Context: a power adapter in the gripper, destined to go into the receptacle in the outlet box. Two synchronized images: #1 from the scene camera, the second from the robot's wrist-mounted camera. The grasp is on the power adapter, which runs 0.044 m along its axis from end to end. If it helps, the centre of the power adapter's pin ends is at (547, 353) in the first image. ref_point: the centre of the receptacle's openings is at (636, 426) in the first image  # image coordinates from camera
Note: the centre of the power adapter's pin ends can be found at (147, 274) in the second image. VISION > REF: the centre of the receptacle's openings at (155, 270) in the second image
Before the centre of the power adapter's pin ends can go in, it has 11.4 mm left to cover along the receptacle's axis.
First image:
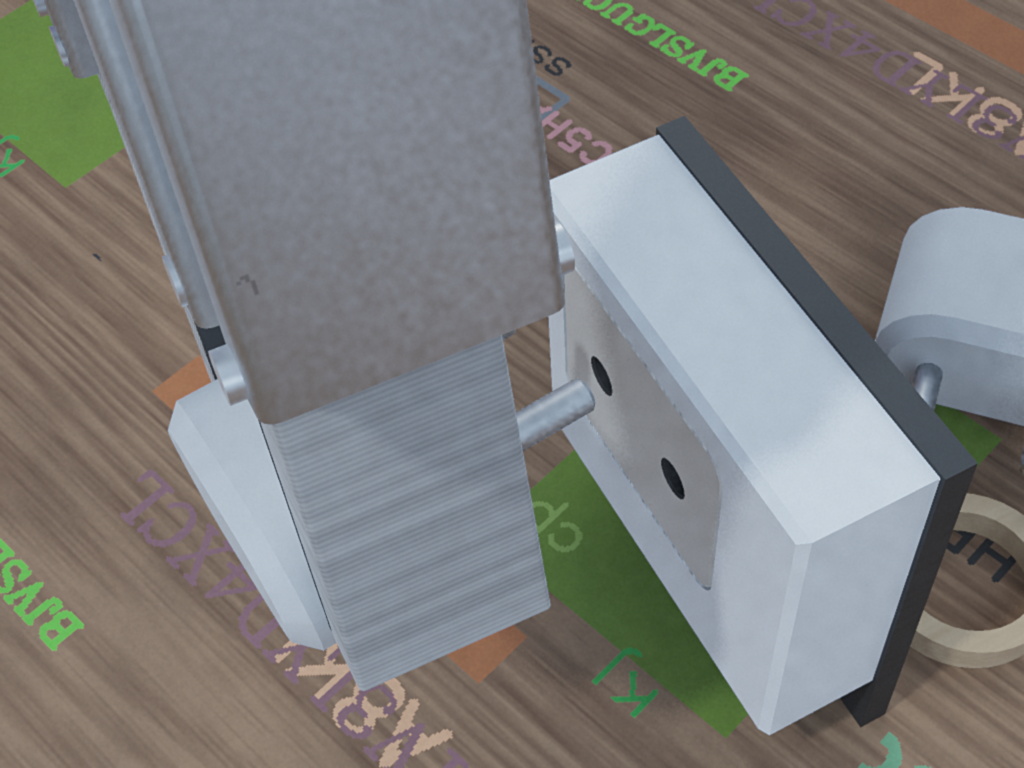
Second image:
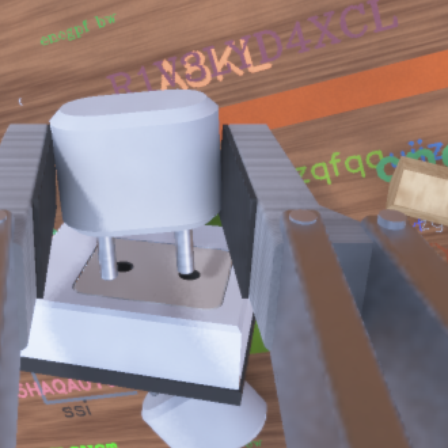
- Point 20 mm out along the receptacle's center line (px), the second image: (155, 206)
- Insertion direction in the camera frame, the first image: [0.89, -0.40, 0.23]
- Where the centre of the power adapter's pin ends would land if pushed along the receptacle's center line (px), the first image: (628, 317)
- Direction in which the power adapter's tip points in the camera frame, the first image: [0.84, -0.48, 0.24]
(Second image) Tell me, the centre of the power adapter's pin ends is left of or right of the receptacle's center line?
Left
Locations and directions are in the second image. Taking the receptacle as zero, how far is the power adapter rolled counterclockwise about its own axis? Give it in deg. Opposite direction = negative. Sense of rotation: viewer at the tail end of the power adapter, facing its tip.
15.6
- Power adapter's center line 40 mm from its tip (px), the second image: (134, 118)
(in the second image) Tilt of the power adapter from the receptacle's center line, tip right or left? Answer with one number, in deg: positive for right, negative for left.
4.0
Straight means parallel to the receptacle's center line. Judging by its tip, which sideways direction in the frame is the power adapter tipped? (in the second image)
Right
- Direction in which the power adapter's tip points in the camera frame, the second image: [0.09, 0.93, 0.34]
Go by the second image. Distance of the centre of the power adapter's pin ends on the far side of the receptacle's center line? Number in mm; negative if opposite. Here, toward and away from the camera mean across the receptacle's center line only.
-21
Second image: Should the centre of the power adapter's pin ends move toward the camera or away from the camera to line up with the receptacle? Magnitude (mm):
Away, 21 mm
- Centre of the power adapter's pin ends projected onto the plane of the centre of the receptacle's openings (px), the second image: (148, 313)
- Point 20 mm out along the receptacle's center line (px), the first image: (504, 488)
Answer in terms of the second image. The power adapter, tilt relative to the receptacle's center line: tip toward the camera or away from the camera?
Toward
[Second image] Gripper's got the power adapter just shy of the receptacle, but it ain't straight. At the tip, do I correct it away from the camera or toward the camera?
Away
